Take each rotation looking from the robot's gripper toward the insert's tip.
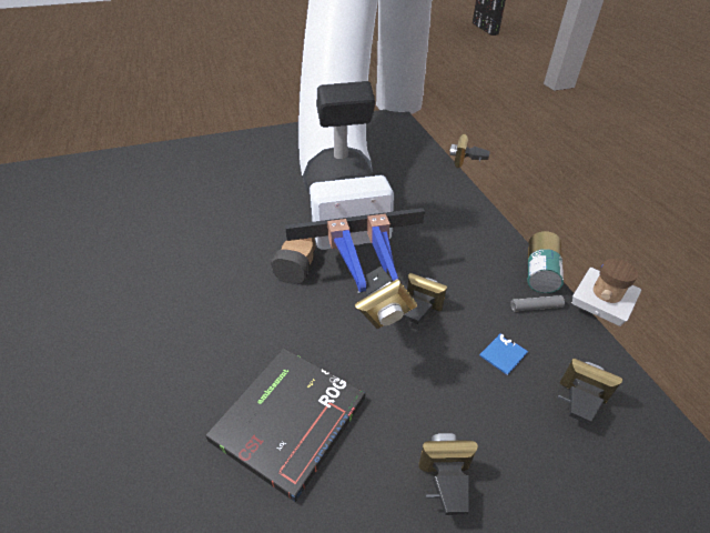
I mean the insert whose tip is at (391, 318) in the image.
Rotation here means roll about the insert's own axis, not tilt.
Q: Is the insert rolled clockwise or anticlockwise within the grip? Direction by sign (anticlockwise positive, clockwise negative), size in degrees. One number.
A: -30.5

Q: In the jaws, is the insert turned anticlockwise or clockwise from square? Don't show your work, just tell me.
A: Clockwise
